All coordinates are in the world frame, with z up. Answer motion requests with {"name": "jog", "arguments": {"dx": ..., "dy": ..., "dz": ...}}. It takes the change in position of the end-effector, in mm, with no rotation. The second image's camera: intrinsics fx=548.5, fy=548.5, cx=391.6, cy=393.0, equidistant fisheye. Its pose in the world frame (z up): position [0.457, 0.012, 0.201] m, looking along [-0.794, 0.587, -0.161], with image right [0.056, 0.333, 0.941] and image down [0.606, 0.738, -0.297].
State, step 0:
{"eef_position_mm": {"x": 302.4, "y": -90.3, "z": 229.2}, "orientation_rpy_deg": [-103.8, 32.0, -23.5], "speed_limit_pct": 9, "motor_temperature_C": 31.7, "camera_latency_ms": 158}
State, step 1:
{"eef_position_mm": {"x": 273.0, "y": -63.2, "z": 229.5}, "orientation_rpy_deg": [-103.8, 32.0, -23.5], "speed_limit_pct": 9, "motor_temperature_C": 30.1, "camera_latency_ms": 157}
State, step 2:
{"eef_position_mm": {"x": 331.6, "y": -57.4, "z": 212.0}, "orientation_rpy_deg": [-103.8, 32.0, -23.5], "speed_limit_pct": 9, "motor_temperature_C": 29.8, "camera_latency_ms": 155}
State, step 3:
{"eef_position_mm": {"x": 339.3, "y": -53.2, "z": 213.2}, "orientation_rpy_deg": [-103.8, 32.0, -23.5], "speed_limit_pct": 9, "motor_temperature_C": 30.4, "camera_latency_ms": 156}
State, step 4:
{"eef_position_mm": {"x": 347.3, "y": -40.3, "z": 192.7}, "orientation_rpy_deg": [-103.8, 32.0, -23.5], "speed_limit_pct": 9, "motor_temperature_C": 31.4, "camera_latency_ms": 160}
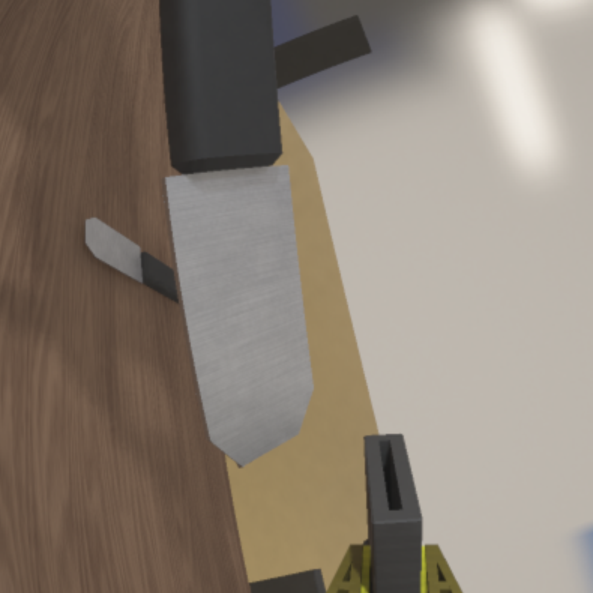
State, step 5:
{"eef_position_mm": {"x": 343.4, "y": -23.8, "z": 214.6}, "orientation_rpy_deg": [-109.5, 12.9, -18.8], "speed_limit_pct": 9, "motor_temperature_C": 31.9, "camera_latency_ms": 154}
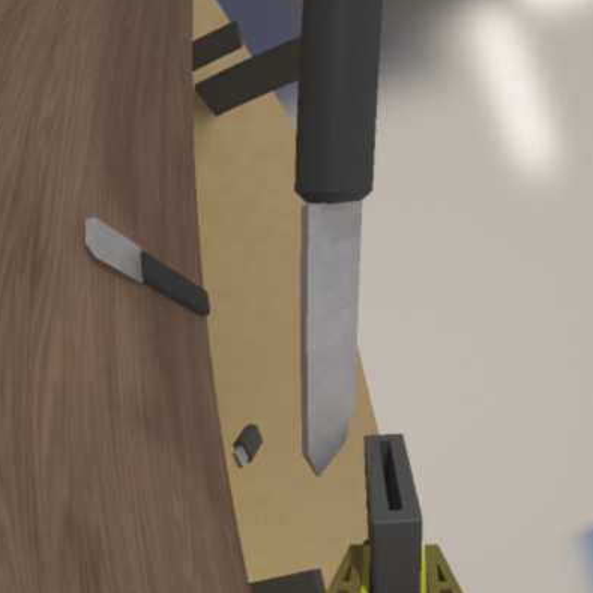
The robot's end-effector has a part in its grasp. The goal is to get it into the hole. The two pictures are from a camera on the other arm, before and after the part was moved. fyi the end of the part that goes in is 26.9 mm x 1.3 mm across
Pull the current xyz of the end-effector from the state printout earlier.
{"x": 343.4, "y": -23.8, "z": 214.6}
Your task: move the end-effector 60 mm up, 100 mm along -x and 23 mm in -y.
{"name": "jog", "arguments": {"dx": -100.0, "dy": -23.0, "dz": 60.0}}
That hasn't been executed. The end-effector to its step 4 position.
{"name": "jog", "arguments": {"dx": 3.9, "dy": -16.5, "dz": -21.9}}
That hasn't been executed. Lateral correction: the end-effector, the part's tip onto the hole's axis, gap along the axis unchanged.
{"name": "jog", "arguments": {"dx": -0.4, "dy": 4.2, "dz": 11.5}}
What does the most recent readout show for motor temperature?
31.9 C
